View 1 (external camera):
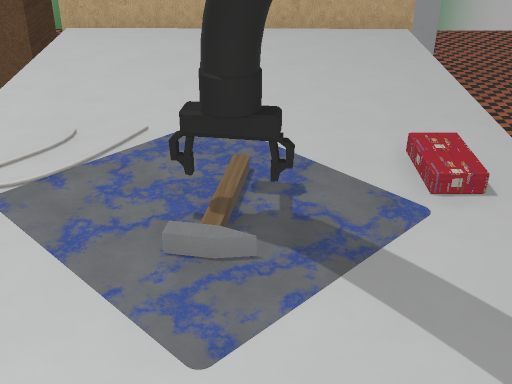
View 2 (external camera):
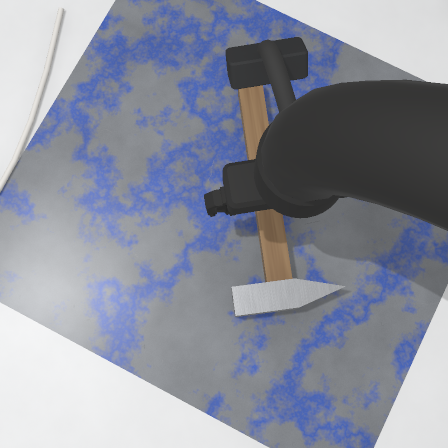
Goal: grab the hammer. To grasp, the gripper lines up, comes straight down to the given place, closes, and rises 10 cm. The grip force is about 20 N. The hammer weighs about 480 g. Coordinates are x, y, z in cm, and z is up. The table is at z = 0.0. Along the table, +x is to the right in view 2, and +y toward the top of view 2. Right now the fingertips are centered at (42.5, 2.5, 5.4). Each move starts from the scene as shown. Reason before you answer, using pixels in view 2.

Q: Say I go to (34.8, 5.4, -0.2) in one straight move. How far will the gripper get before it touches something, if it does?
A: Path of the gripper's tip: (287, 199) to (202, 184)
Height above the table: 5.4 cm to -0.2 cm
After 6.7 cm, a finger hits the hammer at (276, 174).
Answer: About 6.7 cm

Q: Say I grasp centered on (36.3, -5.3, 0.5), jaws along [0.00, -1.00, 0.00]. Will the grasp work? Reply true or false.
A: Open fingertips: (217, 344) and (217, 244)
Their height above the table: 0.5 cm
Way in: clear.
Between the pads: nothing. They close 0.8 cm to the side of it.
Answer: false

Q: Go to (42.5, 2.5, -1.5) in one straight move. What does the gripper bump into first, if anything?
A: Path of the gripper's tip: (287, 199) to (280, 215)
Height above the table: 5.4 cm to -1.5 cm
After 5.5 cm, a finger hits the table at (328, 199).
Answer: The table
